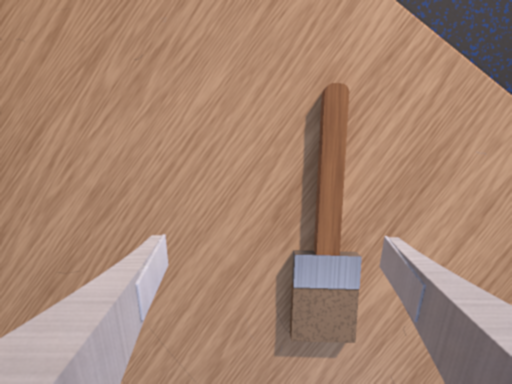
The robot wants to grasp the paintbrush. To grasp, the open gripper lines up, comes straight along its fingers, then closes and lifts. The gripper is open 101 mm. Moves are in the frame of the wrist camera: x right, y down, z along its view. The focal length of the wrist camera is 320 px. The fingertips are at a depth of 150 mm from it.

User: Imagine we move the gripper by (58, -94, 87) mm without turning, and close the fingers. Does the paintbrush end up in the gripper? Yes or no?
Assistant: Yes

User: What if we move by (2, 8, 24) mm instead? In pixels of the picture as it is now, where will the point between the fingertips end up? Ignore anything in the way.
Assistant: (274, 256)

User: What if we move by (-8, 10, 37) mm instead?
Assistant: (256, 256)
